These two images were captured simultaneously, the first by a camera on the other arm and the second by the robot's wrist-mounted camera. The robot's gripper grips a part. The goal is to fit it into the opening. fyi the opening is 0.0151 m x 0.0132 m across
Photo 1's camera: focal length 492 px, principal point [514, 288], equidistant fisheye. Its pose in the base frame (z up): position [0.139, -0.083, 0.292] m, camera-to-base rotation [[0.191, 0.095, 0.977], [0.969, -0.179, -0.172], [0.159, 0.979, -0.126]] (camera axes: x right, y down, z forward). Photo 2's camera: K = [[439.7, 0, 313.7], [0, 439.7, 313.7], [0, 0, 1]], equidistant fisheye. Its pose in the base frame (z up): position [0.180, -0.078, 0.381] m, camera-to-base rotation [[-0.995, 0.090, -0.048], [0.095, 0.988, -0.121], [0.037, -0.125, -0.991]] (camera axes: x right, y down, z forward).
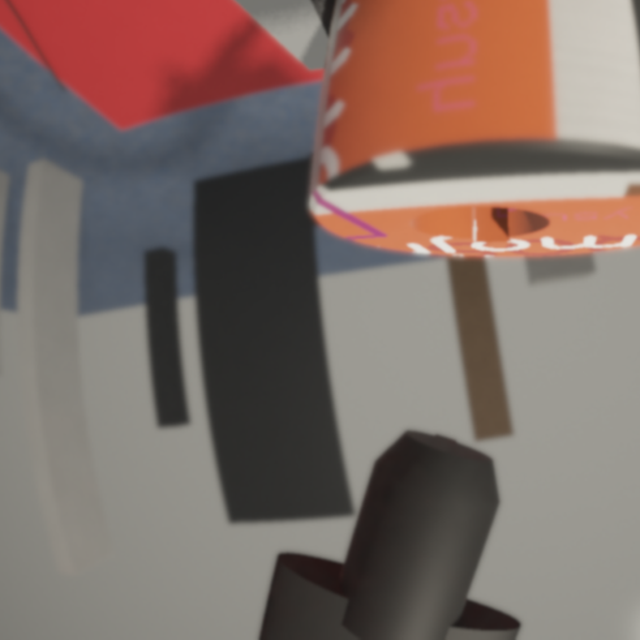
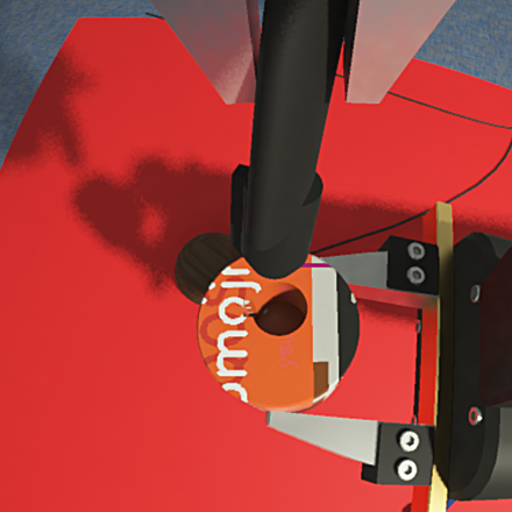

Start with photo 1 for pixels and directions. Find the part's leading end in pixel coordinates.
[449, 445]
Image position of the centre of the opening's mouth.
[480, 224]
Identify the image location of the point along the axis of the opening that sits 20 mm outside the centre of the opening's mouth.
[483, 440]
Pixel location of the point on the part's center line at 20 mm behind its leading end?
[391, 622]
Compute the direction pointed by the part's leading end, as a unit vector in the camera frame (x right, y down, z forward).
[0.31, -0.93, 0.20]
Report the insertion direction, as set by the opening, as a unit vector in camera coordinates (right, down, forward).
[-0.02, -0.99, 0.10]
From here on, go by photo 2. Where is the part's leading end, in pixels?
[273, 261]
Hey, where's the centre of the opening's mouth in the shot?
[279, 308]
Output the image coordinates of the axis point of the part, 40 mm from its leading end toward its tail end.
[302, 63]
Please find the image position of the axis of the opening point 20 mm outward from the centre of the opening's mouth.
[273, 279]
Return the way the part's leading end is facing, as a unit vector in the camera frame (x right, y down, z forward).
[-0.15, 0.55, 0.82]
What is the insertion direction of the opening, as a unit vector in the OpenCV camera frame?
[-0.02, 0.27, 0.96]
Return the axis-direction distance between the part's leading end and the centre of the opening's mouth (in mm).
20.6 mm
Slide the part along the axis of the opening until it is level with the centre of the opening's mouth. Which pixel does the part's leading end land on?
[279, 294]
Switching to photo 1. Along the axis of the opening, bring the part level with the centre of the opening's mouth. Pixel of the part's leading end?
[446, 226]
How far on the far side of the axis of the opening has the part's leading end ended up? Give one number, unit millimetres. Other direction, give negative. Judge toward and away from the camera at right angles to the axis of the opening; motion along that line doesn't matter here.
0.8
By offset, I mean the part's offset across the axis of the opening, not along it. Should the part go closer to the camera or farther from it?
Closer
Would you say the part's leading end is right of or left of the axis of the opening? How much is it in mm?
Left, 3.2 mm
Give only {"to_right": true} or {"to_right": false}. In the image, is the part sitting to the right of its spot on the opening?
{"to_right": false}
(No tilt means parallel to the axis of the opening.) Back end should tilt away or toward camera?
away
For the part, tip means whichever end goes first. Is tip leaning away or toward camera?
away
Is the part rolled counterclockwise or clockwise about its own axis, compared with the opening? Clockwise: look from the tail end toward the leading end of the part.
Clockwise
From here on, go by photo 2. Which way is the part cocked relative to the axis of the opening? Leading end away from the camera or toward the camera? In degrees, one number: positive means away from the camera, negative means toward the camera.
-17
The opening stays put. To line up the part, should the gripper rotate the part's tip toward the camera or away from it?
Rotate the tip 17° away from the camera.
